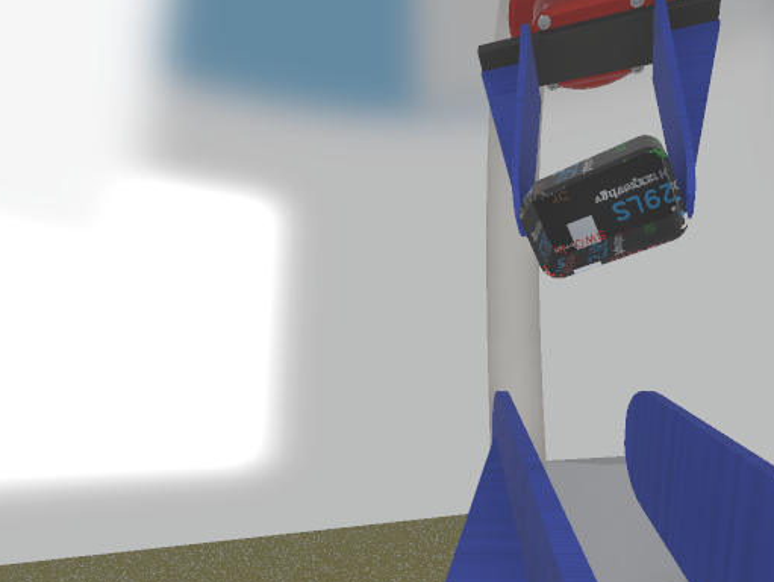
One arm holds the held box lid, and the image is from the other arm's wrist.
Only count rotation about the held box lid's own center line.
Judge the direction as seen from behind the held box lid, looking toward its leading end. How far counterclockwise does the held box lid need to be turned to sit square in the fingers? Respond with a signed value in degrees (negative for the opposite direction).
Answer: 16
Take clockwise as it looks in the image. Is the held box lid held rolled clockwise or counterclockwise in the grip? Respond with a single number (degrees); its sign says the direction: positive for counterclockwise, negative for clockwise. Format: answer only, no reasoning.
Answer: 16
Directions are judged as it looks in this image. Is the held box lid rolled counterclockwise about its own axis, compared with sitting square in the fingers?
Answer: yes
